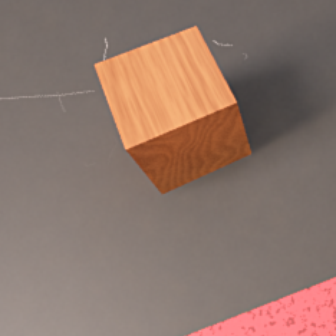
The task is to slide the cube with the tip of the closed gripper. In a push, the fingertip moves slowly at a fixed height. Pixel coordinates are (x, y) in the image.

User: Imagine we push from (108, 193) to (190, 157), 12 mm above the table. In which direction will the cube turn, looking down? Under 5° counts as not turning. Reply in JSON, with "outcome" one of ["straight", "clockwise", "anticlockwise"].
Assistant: {"outcome": "anticlockwise"}

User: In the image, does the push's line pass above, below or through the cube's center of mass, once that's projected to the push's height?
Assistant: Below it

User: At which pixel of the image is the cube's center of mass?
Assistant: (178, 112)

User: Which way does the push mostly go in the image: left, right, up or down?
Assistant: right
